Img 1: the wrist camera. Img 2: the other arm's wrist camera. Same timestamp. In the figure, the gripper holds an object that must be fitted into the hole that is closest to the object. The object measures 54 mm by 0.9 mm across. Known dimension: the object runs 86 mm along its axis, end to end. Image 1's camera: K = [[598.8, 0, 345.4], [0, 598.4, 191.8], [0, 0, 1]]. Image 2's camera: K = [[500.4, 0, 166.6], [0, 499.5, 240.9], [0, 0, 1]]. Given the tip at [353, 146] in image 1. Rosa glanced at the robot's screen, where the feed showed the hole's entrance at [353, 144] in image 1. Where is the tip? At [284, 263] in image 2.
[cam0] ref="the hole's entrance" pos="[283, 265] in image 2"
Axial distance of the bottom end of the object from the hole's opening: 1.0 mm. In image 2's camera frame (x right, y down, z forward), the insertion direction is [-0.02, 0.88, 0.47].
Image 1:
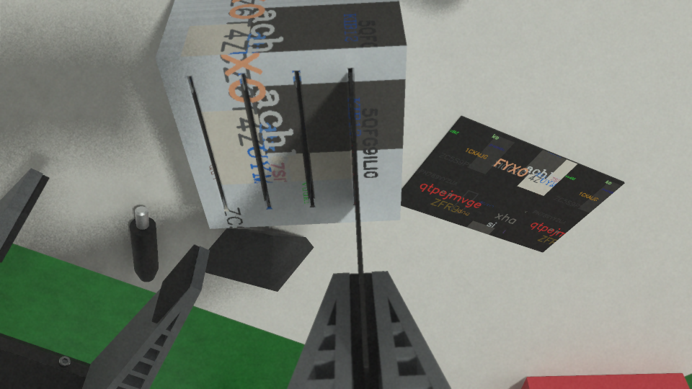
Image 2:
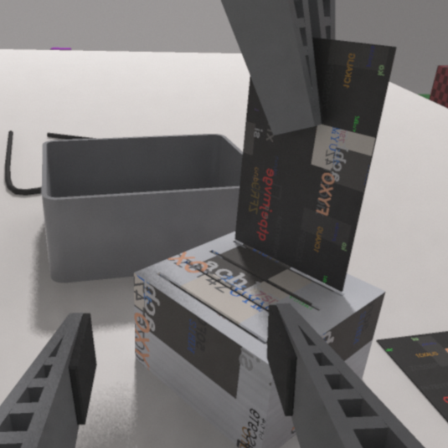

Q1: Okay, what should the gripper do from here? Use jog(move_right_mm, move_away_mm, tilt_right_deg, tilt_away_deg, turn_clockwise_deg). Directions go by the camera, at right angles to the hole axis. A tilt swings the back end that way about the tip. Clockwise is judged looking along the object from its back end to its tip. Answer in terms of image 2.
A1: jog(0.0, -0.1, 0, 0, 0)
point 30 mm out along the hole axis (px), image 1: [357, 218]
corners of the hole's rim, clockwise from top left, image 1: [348, 72], [352, 72], [357, 202], [354, 202]
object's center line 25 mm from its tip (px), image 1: [356, 207]
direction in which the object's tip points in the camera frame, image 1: [-0.03, -0.72, 0.69]
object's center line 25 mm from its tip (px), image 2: [292, 207]
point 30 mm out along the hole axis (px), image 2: [293, 198]
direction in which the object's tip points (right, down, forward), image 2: [-0.02, 0.88, 0.47]
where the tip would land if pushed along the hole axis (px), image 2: [283, 265]
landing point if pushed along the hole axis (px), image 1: [353, 144]
